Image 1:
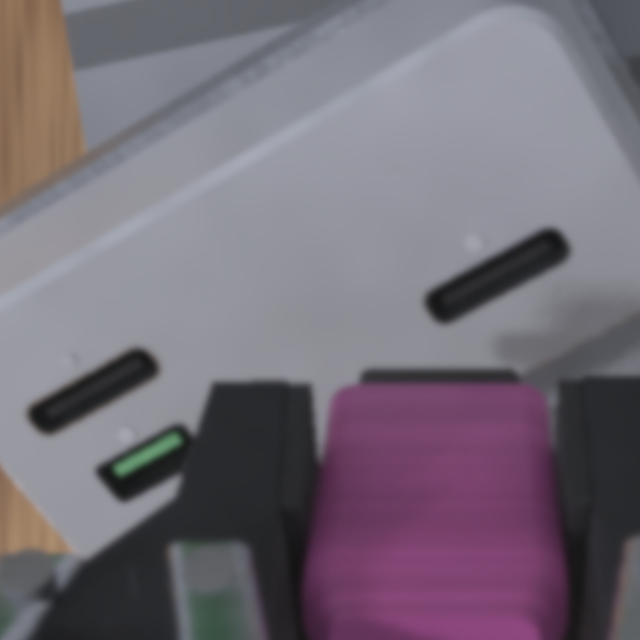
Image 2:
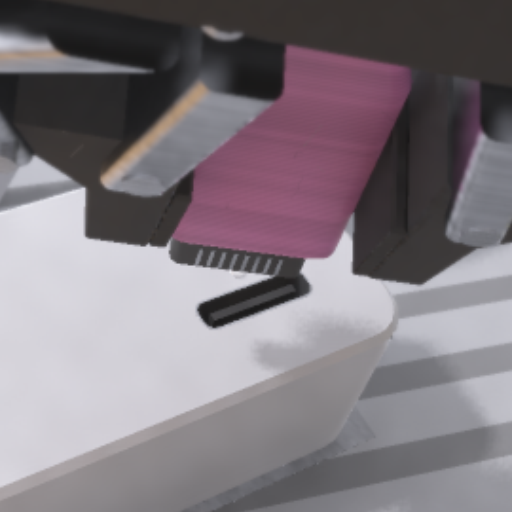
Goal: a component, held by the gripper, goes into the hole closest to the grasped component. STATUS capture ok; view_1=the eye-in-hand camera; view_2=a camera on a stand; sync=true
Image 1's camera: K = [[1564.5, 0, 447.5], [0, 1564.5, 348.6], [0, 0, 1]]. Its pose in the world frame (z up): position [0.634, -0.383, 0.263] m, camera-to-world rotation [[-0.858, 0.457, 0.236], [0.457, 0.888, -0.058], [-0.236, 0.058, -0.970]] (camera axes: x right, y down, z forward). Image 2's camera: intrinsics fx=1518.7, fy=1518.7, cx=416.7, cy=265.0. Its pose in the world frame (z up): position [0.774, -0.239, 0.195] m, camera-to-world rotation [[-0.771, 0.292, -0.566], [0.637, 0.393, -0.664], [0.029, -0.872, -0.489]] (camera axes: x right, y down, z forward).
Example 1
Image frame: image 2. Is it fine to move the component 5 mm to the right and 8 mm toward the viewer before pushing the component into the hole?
No. That move goes the wrong way. Roll the component 31° anticlockwise, as seen from its rear end. Shift the component 5 mm to the right and 8 mm away from the viewer. Then slide it straight in.
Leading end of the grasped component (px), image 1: (439, 383)
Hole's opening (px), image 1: (496, 276)
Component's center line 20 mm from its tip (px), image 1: (437, 482)
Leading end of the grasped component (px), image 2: (234, 259)
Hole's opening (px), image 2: (255, 298)
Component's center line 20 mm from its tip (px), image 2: (271, 165)
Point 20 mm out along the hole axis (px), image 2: (290, 213)
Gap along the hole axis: 16 mm
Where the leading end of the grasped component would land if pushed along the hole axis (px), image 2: (209, 325)
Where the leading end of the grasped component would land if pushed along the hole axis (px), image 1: (439, 320)
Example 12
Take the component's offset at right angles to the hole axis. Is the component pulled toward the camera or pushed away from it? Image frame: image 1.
pushed
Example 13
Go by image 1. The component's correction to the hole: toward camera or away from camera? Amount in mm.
Toward camera, 6 mm.
